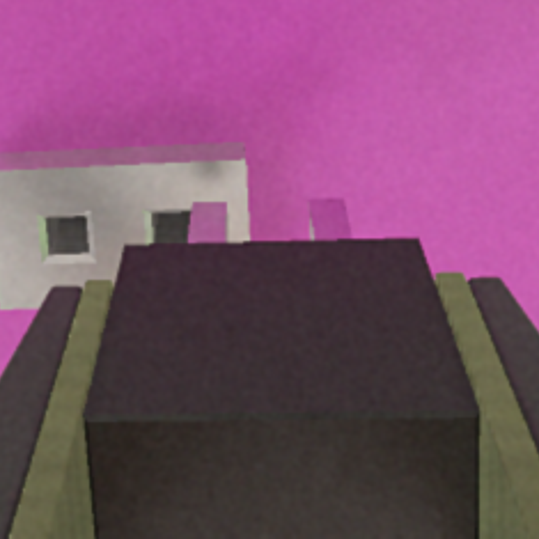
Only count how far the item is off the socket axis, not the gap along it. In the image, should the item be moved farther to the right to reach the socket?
No

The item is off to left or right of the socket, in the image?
Right

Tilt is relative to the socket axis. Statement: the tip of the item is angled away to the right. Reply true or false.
true

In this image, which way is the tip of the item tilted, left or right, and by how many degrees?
Right, 2 degrees

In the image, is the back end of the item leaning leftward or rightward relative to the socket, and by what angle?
Leftward, 2°

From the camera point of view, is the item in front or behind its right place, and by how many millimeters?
In front, 6.6 mm
